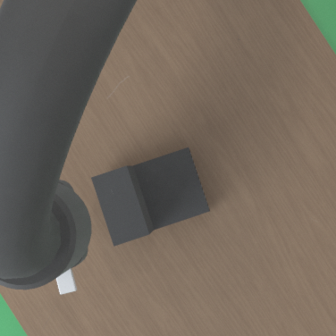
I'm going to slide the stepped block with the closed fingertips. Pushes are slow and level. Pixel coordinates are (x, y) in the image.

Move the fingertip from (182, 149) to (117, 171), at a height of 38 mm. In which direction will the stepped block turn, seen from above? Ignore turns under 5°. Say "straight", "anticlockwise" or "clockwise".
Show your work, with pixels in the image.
In the image, it goes mostly left.
The center of mass is at (136, 200).
The push's line passes above the center of mass.
Pushing left, above the center of mass, turns it counterclockwise.
Answer: anticlockwise
